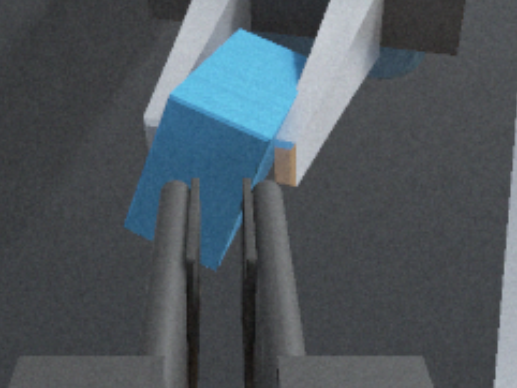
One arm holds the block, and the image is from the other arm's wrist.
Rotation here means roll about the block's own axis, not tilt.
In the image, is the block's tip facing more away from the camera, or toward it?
Toward

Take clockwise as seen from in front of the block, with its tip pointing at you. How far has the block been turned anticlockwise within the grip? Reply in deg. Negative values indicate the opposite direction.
-17

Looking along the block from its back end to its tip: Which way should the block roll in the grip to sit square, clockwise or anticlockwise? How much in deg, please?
17° clockwise

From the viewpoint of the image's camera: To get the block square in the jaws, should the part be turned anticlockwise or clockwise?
Anticlockwise
